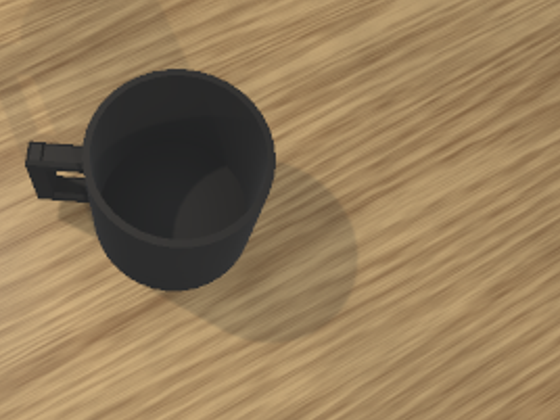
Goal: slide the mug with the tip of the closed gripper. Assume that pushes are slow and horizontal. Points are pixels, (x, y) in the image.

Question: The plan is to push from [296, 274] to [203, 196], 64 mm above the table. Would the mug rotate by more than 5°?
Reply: No
